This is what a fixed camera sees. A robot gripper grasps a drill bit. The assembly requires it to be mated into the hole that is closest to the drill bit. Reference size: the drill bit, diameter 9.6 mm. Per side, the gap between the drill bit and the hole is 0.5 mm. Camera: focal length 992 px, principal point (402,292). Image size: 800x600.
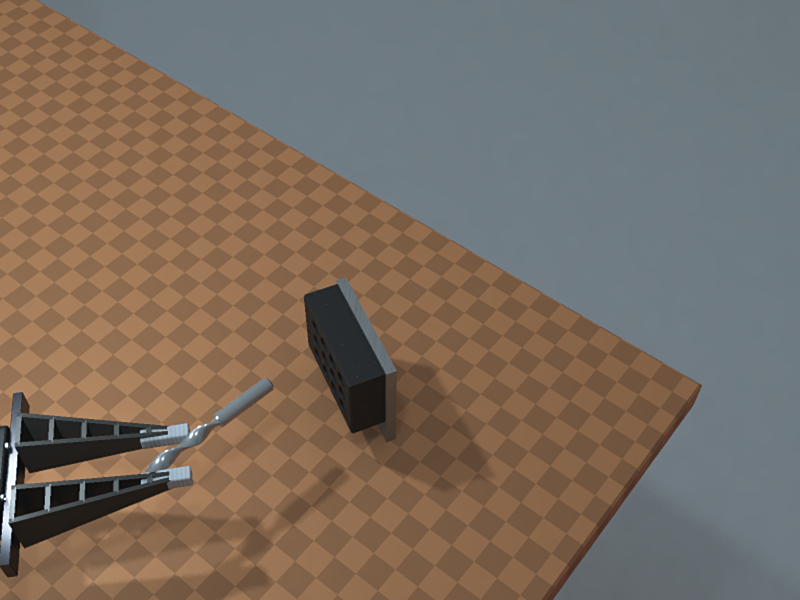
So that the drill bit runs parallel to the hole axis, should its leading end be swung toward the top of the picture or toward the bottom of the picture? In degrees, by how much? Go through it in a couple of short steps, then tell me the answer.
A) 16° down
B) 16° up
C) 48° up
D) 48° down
Leading end at (269,383)
50 mm back along its center line: (204,430)
If it were straight, that would be at (191,410)
The difference has a component of 23.3 px toward the bottom of the picture
At about 1.66 px/mm, that's 23.3 / 1.66 = 14.0 mm
Its rear end leans asin(14.0 / 50) = 16° that way, so its leading end points toward the top of the picture
Final answer: A
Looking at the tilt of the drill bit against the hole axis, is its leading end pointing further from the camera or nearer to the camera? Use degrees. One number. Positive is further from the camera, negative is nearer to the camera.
12
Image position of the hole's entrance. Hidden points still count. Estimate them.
(332,362)
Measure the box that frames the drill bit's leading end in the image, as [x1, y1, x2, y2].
[265, 378, 273, 388]
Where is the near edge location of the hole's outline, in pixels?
(333,361)
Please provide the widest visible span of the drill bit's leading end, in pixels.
12
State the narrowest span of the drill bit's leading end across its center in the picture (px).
4
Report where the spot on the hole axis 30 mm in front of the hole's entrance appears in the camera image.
(287,378)
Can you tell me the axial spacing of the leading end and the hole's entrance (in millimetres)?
41.8
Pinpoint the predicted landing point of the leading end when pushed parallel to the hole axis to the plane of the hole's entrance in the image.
(332,361)
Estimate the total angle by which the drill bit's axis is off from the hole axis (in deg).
20
